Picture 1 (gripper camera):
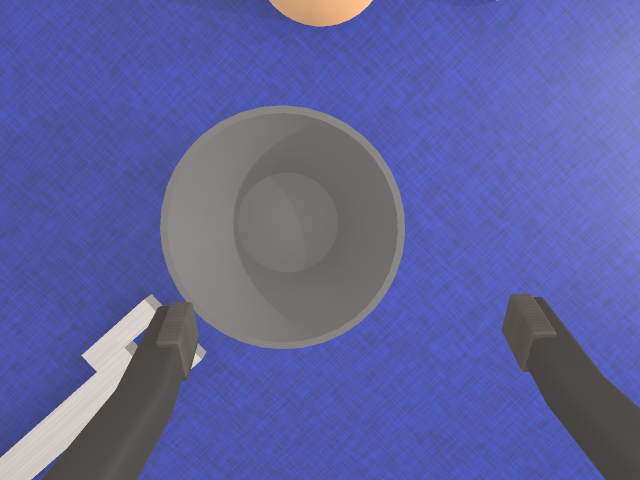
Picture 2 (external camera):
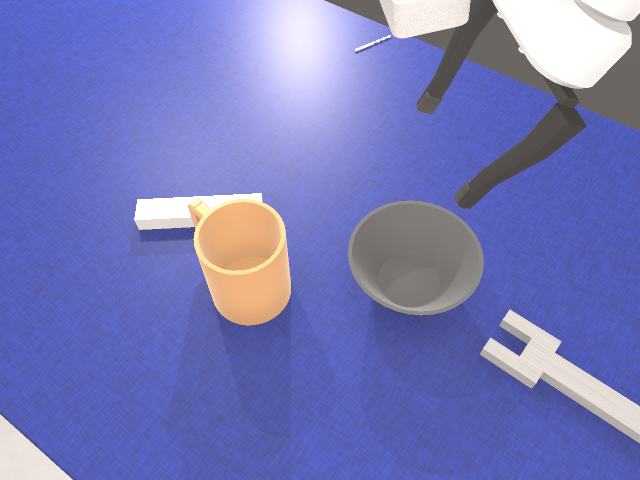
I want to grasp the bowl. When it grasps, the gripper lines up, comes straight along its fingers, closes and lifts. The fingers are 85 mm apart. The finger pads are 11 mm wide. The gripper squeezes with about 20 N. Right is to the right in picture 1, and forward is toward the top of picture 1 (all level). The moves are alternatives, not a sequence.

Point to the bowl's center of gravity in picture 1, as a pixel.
[286, 225]

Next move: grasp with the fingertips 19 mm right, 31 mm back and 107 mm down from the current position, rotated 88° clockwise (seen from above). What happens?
It swings in the fingers, since they grip too far from its center of mass.

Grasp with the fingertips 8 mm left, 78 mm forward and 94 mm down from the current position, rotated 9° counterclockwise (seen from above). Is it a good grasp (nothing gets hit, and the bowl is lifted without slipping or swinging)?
No.

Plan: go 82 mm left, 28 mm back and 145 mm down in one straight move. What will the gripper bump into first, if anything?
The bowl
